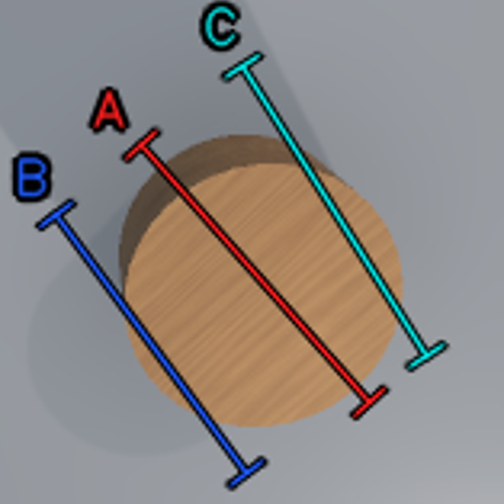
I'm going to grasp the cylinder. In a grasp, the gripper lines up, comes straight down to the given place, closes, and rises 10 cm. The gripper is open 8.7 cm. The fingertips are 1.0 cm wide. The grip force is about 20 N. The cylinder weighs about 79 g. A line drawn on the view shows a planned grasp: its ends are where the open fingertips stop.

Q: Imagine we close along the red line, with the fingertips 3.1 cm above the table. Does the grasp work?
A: Yes
